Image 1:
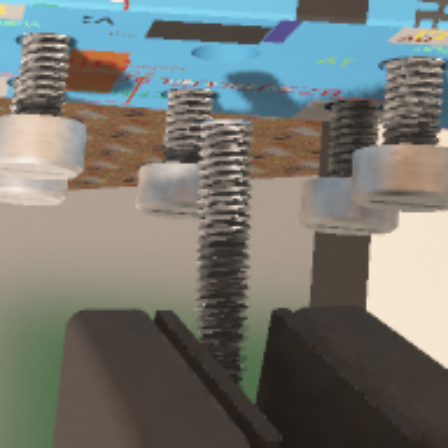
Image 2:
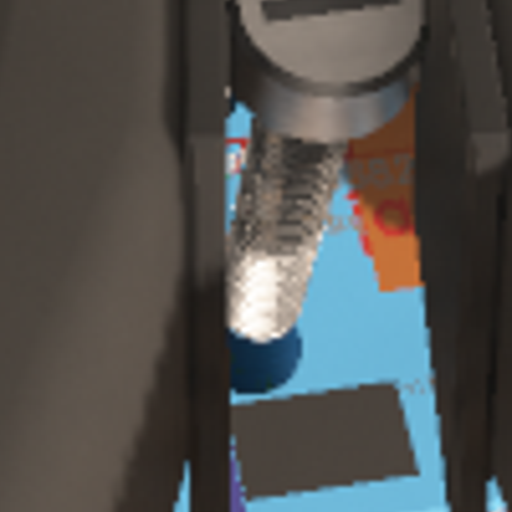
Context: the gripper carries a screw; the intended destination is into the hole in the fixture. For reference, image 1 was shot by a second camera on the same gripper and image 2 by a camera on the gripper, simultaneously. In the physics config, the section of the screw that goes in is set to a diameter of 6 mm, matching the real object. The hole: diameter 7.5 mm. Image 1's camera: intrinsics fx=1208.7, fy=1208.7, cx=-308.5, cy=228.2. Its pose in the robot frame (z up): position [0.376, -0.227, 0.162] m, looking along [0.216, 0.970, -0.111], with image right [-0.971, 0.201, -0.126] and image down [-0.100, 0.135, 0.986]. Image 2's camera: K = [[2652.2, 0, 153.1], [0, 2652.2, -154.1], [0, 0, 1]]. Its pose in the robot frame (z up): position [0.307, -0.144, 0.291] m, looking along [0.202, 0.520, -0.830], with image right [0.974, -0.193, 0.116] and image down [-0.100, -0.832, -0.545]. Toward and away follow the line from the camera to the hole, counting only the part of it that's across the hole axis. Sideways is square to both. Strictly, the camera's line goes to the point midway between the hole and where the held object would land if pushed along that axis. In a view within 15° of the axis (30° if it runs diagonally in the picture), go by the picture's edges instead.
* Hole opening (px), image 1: x=225, y=53
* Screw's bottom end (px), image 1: x=226, y=123
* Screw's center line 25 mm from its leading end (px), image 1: x=221, y=335
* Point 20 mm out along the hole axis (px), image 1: x=211, y=218
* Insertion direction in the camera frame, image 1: [0.13, -0.99, 0.11]
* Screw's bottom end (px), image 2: x=258, y=301
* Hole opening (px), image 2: x=249, y=344
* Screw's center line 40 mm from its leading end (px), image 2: x=329, y=9
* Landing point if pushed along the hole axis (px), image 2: x=240, y=351
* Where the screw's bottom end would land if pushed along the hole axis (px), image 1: x=232, y=52
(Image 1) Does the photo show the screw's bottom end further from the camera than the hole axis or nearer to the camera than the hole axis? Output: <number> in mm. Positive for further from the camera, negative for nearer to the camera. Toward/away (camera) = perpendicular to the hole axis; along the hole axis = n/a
-0.2
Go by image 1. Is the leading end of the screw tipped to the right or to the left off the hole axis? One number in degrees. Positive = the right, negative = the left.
-3
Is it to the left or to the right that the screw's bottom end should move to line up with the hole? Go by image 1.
Left
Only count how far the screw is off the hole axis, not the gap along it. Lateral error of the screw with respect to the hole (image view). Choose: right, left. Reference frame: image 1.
Right
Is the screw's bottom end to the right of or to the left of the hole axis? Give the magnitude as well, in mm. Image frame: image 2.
Left, 0.4 mm
